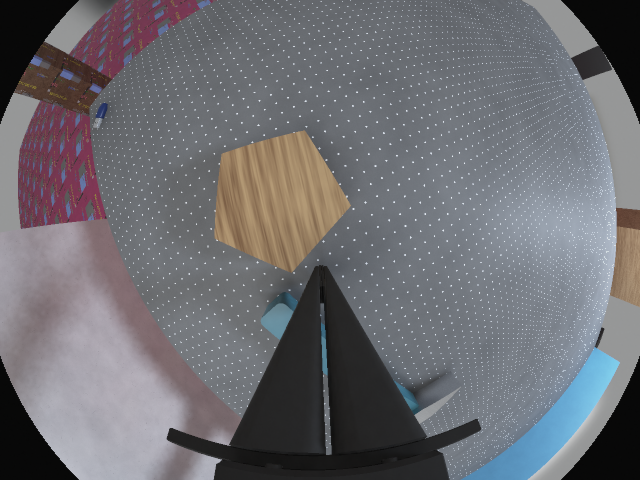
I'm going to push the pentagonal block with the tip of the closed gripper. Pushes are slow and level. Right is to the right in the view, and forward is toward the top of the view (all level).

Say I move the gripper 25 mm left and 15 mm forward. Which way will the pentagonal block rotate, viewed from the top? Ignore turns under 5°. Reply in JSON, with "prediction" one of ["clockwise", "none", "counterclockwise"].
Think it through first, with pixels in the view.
The push goes from [320, 273] to [284, 252].
In the view, it goes mostly left.
The center of mass is at [277, 200].
The push's line passes below the center of mass.
Pushing left, below the center of mass, turns it clockwise.
Answer: {"prediction": "clockwise"}
